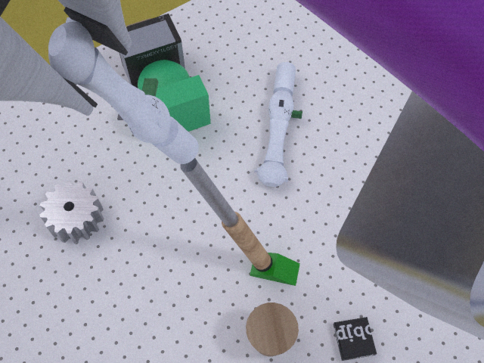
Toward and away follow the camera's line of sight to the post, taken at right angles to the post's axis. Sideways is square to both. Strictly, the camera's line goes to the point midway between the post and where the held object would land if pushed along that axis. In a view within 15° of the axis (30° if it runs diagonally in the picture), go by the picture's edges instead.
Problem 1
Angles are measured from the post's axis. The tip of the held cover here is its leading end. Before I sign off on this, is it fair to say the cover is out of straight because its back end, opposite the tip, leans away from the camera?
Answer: No
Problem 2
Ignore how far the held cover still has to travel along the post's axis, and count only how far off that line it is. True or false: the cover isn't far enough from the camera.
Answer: False
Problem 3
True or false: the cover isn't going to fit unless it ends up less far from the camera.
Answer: True
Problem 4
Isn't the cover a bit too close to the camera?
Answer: No
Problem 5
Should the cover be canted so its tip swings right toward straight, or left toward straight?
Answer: Left
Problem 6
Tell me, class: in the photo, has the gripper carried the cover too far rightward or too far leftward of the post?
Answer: It has carried it too far rightward.
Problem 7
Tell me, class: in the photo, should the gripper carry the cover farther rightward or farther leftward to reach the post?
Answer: It should carry it farther leftward.
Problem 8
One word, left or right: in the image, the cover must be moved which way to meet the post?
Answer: left
